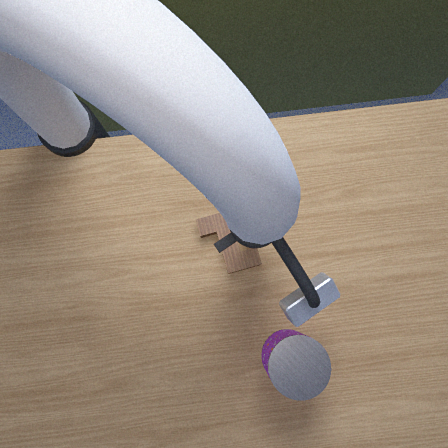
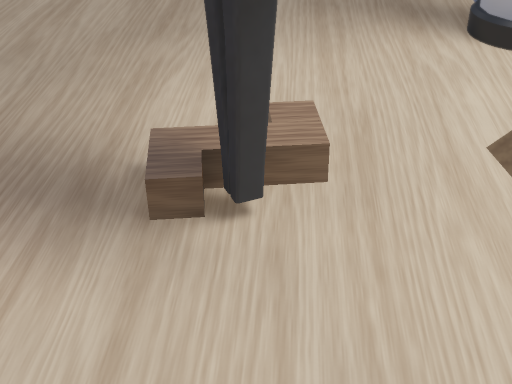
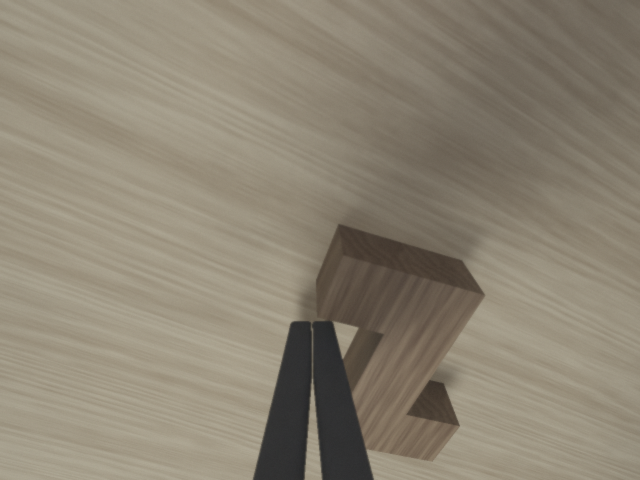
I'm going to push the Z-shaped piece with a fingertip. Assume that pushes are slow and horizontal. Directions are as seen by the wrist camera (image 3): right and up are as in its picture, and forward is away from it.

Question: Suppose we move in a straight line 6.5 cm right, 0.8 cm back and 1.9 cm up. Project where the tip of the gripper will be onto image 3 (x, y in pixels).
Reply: (488, 289)

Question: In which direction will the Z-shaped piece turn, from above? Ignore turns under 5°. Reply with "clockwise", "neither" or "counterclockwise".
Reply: clockwise

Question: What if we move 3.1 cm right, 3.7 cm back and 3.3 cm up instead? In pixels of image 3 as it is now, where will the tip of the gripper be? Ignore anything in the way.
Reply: (415, 254)
